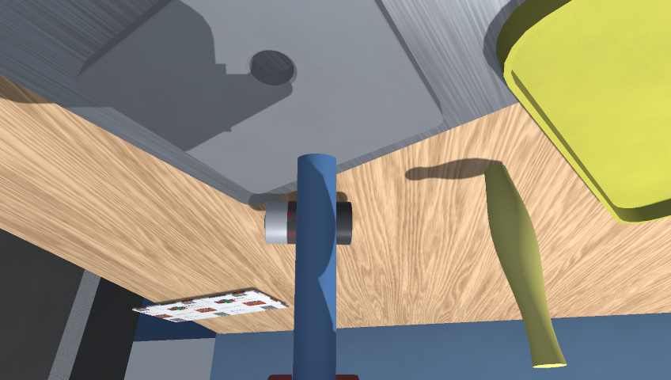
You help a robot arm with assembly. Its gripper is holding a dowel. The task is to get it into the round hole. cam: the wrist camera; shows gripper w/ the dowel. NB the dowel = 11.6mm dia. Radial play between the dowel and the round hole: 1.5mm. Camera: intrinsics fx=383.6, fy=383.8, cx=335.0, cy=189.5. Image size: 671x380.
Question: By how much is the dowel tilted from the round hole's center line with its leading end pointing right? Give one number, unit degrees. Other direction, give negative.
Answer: -2
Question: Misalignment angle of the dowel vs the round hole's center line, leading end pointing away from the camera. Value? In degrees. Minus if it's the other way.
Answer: -19
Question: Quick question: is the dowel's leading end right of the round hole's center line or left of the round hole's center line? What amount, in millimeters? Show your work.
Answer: Leading end at (317, 159), round hole at (271, 70)
Gap along the axis ≈ 30.6 mm
Pushed straight in, it lands at (317, 86)
Its miss has a component of 47.1 px right
Scale that way ≈ 3.0 px/mm
Offset = 47.1 / 3.0 = 15.7 mm
Answer: Right, 15.7 mm
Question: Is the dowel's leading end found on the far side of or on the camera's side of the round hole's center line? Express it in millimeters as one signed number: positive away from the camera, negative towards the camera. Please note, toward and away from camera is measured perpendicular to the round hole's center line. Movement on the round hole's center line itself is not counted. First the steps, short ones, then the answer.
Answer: Leading end at (317, 159), round hole at (271, 70)
Gap along the axis ≈ 30.6 mm
Pushed straight in, it lands at (317, 86)
Its miss has a component of 11.8 px away from the camera
Scale that way ≈ 2.27 px/mm
Offset = 11.8 / 2.27 = 5.2 mm
Answer: 5.2
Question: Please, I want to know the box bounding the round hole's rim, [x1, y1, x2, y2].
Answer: [249, 52, 294, 87]
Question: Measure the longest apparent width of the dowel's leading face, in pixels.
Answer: 38 px
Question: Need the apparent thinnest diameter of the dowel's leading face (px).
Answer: 11 px
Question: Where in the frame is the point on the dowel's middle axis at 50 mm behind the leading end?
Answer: (314, 334)
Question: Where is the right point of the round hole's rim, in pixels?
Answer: (293, 72)
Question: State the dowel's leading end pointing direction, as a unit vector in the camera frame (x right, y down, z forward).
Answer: [0.00, -0.98, 0.21]
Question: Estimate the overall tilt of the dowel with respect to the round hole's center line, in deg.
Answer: 19°
